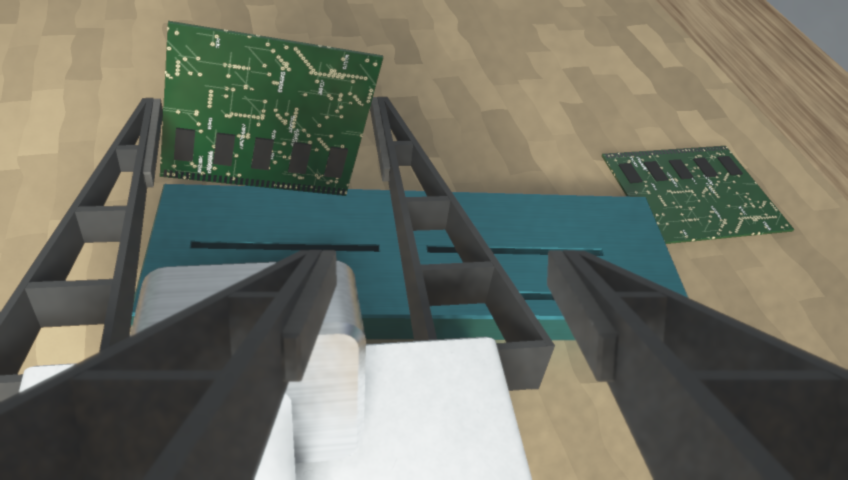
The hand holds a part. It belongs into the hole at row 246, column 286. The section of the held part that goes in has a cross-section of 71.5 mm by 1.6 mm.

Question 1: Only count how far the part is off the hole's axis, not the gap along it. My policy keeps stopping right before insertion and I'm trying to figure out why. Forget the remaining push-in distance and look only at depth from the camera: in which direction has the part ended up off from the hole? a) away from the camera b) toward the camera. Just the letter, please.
a
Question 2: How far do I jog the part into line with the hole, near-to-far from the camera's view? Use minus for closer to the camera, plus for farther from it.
-15.9 mm
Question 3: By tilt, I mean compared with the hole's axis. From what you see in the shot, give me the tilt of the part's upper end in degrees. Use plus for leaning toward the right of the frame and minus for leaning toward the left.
10°
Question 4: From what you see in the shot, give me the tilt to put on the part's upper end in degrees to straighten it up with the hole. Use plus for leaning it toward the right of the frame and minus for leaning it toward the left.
-10°
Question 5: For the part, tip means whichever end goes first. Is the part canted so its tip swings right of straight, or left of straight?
Left
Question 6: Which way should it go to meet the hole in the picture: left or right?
Right
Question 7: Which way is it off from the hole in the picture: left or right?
Left
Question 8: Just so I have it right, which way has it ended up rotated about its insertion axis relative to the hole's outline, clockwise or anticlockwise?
Anticlockwise
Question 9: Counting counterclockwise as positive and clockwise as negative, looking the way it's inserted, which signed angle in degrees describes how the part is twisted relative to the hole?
5°
